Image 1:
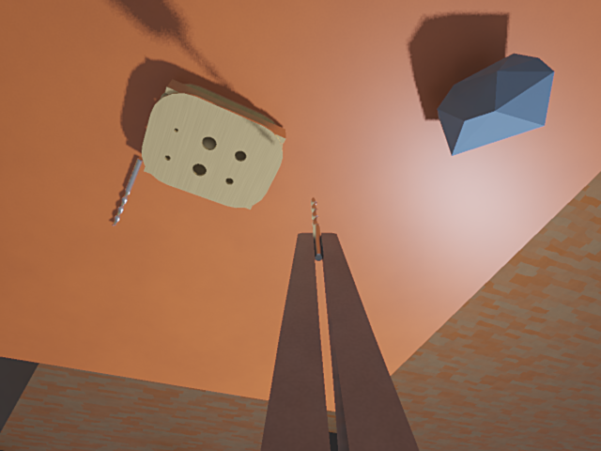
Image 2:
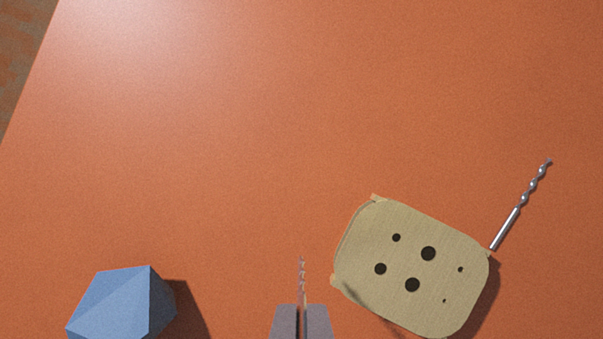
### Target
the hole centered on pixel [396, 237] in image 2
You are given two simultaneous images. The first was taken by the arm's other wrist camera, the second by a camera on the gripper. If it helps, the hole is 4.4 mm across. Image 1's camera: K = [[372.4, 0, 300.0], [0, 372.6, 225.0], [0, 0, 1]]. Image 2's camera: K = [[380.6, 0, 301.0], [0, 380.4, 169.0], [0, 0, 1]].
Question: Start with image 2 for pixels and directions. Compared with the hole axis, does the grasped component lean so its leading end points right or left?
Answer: Left
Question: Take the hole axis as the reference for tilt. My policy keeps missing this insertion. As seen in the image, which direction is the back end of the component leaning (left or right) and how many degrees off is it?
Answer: Right, 3 degrees
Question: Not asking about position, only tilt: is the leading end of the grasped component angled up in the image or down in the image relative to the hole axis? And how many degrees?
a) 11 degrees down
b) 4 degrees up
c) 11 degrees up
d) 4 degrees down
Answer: c
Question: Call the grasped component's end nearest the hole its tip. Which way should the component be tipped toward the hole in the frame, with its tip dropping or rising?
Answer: dropping
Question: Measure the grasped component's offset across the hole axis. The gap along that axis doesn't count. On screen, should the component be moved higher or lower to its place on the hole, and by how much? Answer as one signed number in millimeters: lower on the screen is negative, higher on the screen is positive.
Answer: +3.9 mm
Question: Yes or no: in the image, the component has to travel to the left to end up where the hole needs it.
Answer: No
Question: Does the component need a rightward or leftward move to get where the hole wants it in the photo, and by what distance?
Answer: Rightward, 43.9 mm
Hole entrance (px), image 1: (229, 181)
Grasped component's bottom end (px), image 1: (313, 200)
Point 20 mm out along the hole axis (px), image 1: (225, 202)
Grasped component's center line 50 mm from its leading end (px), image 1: (318, 253)
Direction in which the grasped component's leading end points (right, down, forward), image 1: [0.00, -0.45, 0.89]
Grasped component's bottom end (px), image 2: (301, 258)
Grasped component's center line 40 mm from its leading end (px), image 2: (301, 315)
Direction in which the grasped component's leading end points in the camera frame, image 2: [0.00, -0.21, 0.98]
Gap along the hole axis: 0.0259 m
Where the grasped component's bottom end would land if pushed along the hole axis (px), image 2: (303, 245)
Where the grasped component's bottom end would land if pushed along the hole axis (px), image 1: (310, 173)
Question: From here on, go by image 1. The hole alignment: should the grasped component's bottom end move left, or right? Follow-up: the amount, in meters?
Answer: Left, 0.0434 m
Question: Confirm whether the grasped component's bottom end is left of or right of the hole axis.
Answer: Right
